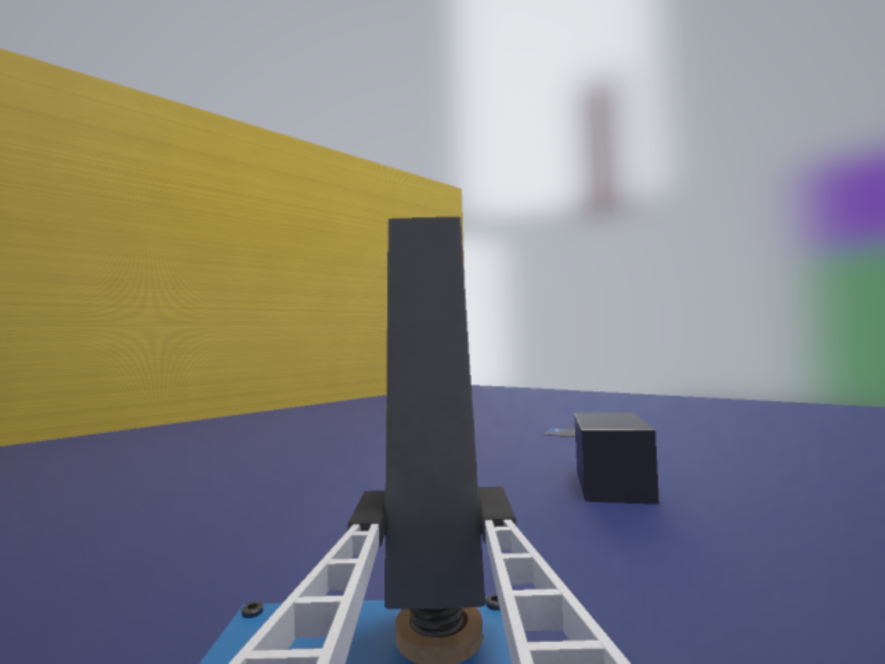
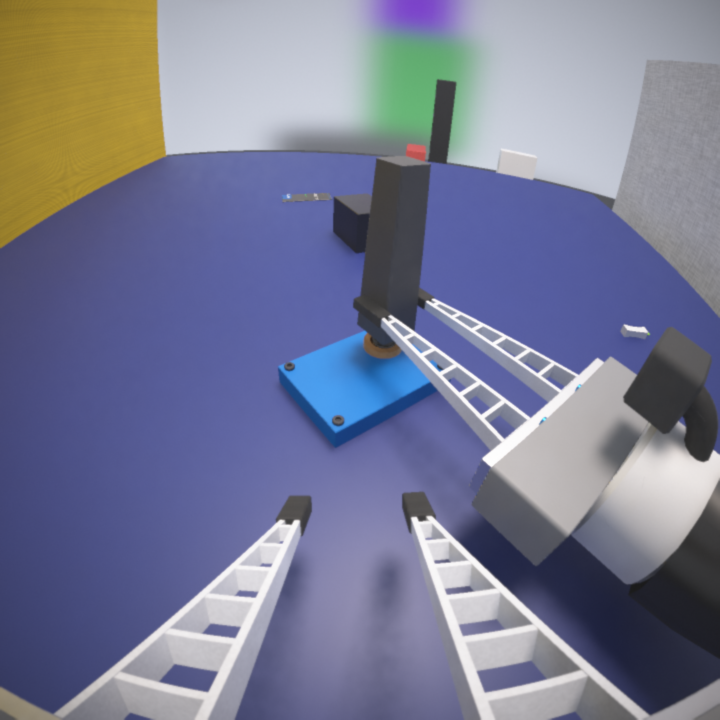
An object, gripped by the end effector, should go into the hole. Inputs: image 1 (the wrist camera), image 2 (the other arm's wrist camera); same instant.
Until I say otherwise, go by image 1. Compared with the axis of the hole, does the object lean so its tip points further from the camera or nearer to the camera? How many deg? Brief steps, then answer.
Tip at (436, 621)
50 mm back along its center line: (431, 449)
If it were straight, that would be at (430, 449)
The difference has a component of 0.1 px nearer to the camera
At about 0.78 px/mm, that's 0.1 / 0.78 = 0.1 mm
Its back end leans asin(0.1 / 50) = 0° that way
Final answer: 0°

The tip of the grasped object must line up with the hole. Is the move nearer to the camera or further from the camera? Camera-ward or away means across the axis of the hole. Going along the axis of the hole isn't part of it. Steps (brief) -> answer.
Image 1: tip at (436, 621), hole at (438, 619)
Image 2: tip at (384, 341), hole at (383, 340)
Let g be the gap along the axis, d the offset away from image 1's camera, and s the offset to the right in image 1
s ≈ -0.7 mm
In image 1 it looks -0.6 mm out along the axis: 0.86 g + 0.5 d = -0.6
In image 2 it looks 0.6 mm across the axis (right is positive): -0.71 d + 0.71 s = 0.6
Solving: g = 0.2 mm, d = -1.5 mm
Final answer: further

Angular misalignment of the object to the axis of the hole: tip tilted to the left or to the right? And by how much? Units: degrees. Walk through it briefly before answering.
Tip at (436, 621)
50 mm back along its center line: (431, 449)
If it were straight, that would be at (430, 449)
The difference has a component of 1.1 px to the right
At about 3.38 px/mm, that's 1.1 / 3.38 = 0.3 mm
Its back end leans asin(0.3 / 50) = 0° that way
Final answer: 0°
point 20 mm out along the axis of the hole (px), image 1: (436, 550)
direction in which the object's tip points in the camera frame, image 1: [0.03, 1.00, -0.03]
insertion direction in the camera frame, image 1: [0.03, 1.00, -0.03]
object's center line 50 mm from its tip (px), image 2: (391, 273)
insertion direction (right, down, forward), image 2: [-0.05, 0.76, 0.65]
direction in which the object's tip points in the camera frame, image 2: [-0.06, 0.76, 0.64]
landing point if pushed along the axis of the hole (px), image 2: (384, 341)
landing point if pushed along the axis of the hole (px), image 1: (436, 622)
